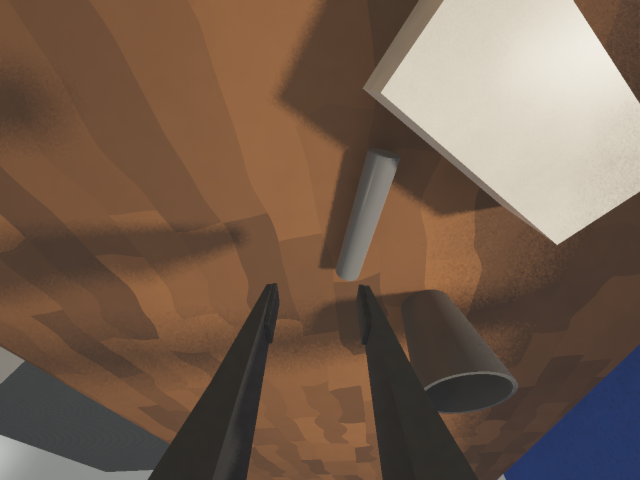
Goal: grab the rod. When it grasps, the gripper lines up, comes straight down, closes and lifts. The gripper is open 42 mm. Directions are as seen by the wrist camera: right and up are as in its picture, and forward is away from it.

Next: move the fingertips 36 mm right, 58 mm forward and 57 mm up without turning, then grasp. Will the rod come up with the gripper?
Yes

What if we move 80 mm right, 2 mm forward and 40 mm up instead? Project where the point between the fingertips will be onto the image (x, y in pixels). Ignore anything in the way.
[465, 219]

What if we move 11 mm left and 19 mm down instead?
[296, 329]

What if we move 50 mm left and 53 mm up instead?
[224, 195]

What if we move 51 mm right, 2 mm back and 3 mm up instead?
[414, 288]

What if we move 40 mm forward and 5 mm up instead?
[318, 273]

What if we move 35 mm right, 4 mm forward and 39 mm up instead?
[380, 221]

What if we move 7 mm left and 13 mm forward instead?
[306, 288]

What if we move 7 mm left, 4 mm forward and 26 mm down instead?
[305, 338]
